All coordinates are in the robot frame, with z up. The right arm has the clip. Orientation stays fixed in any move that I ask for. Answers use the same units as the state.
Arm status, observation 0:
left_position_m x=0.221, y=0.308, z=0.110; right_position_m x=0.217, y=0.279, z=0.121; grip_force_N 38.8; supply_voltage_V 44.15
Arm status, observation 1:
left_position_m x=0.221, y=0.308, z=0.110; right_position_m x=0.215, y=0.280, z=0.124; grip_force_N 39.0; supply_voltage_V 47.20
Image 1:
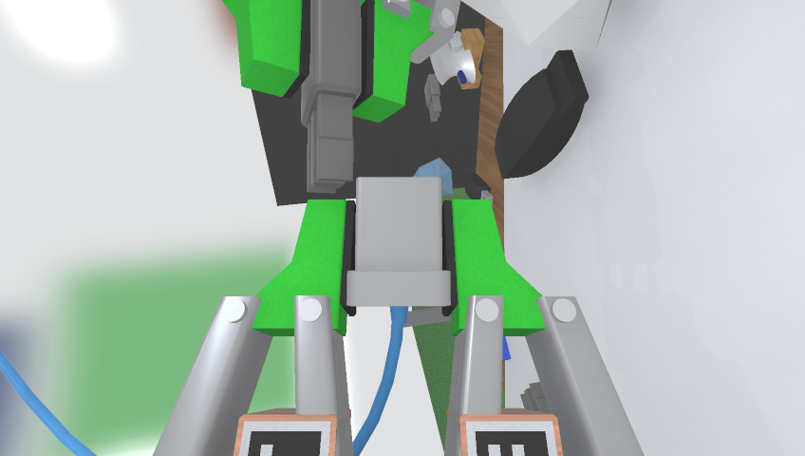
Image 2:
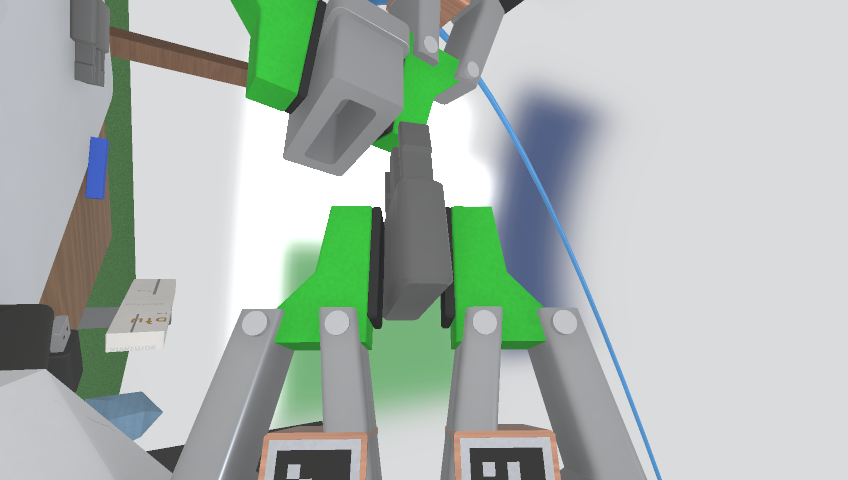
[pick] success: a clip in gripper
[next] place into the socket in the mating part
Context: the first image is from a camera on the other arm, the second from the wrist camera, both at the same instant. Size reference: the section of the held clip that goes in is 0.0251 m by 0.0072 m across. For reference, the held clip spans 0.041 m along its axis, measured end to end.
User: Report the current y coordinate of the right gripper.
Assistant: 0.280

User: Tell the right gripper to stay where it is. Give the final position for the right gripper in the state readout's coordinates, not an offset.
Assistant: x=0.215, y=0.280, z=0.124
